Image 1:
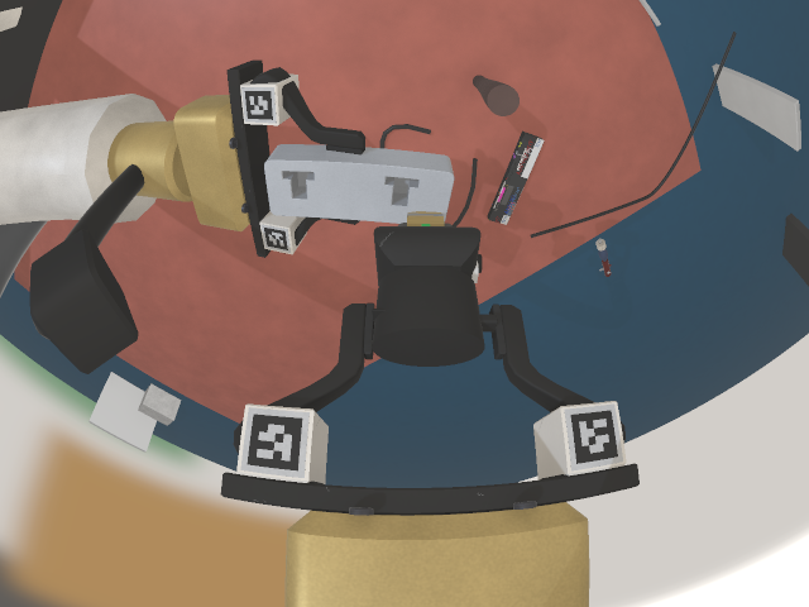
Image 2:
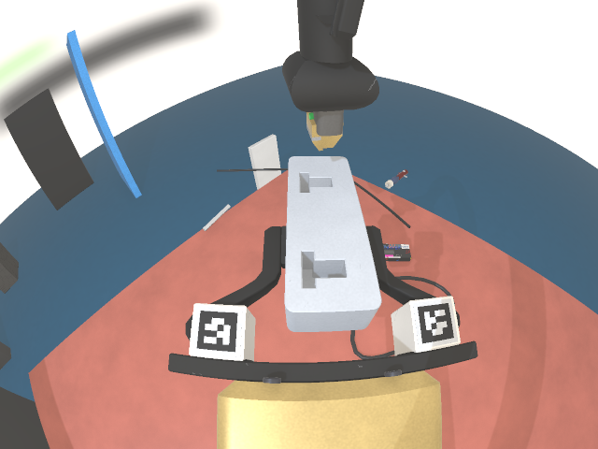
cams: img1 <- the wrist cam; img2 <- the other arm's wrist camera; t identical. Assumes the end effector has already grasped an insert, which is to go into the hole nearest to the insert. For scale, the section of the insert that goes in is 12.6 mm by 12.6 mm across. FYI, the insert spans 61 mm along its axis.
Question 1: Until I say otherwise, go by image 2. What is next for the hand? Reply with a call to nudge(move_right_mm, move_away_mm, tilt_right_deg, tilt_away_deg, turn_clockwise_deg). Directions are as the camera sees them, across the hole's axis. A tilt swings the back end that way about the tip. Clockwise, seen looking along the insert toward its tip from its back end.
nudge(-2.7, -9.9, 2, 1, 7)
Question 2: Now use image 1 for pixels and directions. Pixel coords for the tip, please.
[424, 218]
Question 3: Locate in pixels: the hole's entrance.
[401, 192]
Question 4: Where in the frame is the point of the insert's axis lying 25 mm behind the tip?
[426, 259]
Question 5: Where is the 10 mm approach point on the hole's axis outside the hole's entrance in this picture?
[400, 206]
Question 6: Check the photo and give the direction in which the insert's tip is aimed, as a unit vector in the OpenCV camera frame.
[0.04, -0.72, 0.69]
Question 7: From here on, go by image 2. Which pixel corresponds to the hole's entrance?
[316, 181]
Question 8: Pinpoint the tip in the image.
[324, 146]
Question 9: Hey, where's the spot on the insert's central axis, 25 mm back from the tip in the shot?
[325, 88]
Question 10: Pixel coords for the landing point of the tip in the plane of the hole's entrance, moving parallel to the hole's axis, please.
[323, 168]
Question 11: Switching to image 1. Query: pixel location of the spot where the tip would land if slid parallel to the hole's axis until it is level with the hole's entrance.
[423, 202]
